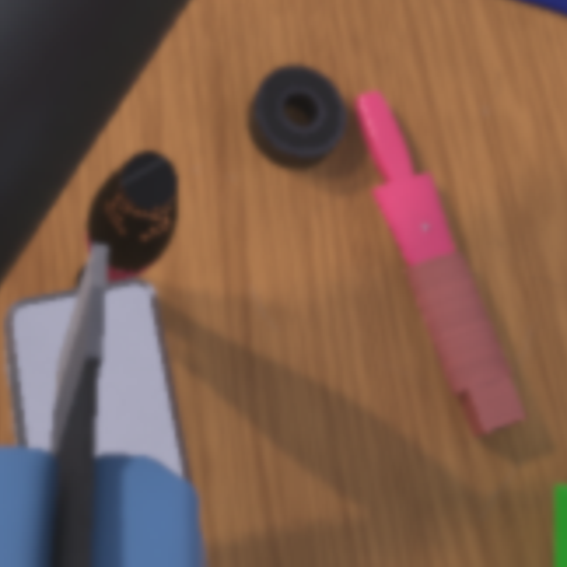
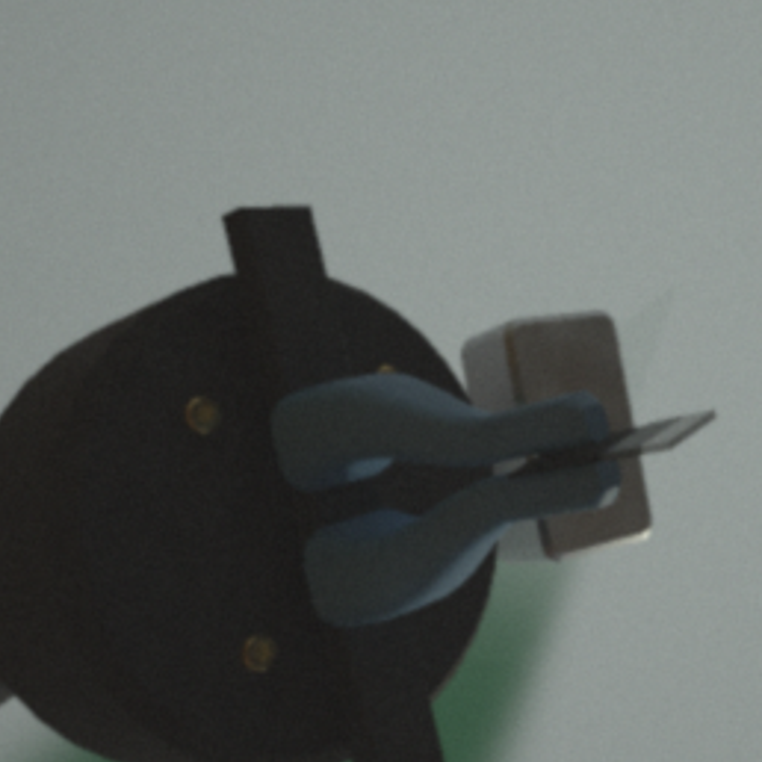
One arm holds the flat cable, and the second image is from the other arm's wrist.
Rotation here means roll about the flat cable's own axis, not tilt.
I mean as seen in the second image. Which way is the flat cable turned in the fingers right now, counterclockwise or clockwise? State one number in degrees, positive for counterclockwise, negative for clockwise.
+11
